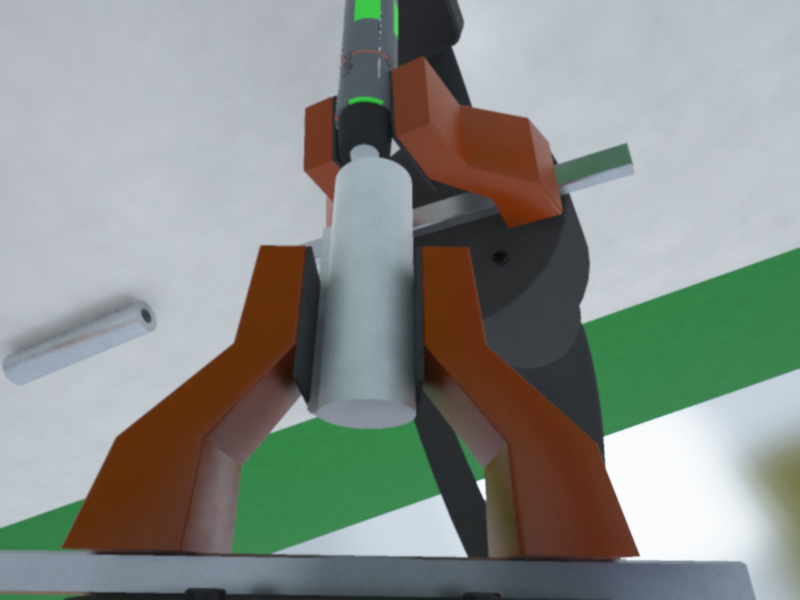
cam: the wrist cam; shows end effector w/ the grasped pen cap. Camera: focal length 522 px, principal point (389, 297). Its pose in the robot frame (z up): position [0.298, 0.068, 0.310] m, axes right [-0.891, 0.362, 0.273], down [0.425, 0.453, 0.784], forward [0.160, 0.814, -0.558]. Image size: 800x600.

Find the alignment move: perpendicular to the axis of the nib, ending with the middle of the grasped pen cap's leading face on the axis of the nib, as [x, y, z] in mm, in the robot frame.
[2.7, 0.2, -0.9]
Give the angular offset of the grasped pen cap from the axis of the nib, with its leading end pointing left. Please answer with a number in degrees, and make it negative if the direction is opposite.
0.1
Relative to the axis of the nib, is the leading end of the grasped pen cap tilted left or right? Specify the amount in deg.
0.1° left
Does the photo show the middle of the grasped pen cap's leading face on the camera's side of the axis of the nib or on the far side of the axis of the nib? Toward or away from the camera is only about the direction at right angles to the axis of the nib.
camera's side
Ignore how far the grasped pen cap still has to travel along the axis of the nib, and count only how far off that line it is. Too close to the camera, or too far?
Too close.
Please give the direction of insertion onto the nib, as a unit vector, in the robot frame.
[-0.30, 0.00, -0.95]
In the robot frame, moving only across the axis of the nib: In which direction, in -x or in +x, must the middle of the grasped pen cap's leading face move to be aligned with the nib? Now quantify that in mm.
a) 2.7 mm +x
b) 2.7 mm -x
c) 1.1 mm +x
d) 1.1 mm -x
a
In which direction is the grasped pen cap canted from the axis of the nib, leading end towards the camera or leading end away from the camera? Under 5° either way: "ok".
ok
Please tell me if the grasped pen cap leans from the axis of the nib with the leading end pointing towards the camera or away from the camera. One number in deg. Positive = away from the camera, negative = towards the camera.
1.0
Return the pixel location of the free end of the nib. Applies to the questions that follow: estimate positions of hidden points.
(363, 177)
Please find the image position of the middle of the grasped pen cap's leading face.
(373, 184)
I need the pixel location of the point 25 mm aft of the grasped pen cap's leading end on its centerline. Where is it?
(371, 272)
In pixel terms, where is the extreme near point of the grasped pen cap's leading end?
(375, 156)
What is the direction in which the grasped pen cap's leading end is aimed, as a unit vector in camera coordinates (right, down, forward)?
[0.01, -0.87, 0.50]
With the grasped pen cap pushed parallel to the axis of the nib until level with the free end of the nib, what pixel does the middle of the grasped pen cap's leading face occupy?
(374, 174)
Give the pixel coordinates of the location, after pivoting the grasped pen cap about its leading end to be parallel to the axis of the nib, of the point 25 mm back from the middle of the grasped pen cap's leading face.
(370, 273)
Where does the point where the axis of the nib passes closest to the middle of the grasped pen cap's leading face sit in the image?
(363, 187)
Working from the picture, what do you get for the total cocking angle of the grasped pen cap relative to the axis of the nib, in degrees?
1.0
